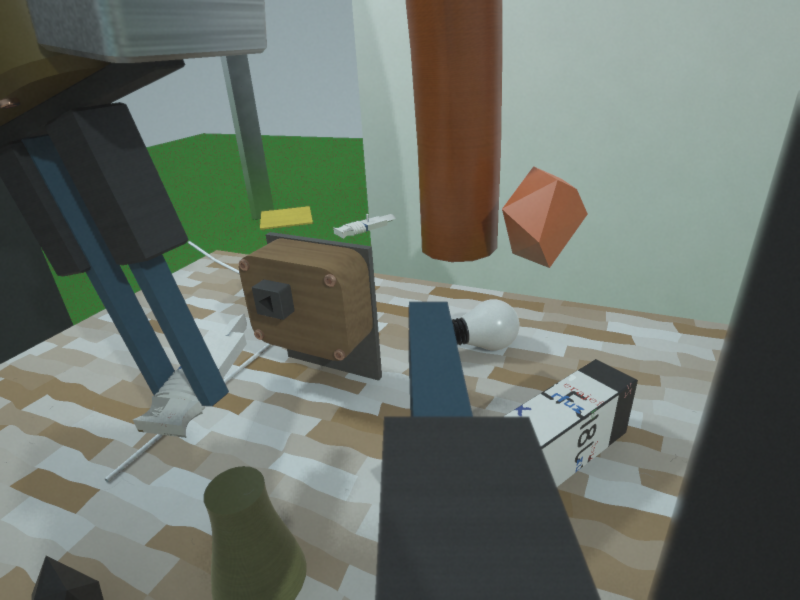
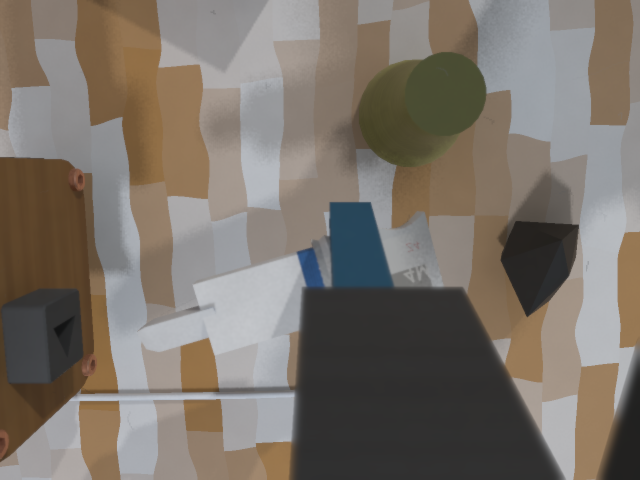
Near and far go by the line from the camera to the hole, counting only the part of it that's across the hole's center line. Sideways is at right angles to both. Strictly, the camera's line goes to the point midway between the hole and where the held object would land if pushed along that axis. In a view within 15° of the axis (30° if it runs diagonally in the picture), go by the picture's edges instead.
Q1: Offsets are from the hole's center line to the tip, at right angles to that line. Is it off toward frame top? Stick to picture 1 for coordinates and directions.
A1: Yes
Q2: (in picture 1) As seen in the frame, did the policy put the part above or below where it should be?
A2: Above
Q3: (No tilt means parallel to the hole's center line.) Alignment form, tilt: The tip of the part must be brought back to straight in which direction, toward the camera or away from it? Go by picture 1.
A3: The tip must be brought back 10° toward the camera.
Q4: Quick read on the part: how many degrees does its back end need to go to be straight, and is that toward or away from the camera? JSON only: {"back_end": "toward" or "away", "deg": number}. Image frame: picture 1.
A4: {"back_end": "away", "deg": 10}
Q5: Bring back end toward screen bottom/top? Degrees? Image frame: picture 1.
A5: Toward screen top, 13°
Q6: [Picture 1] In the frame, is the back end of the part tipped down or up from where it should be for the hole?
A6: down
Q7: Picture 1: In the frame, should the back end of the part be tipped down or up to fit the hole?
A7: up
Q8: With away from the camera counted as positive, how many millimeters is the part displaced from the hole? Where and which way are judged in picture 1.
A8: -1 mm
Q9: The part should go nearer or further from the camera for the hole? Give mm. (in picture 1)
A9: Further, 1 mm.
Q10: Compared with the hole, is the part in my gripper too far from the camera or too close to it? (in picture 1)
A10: It's too close to the camera.
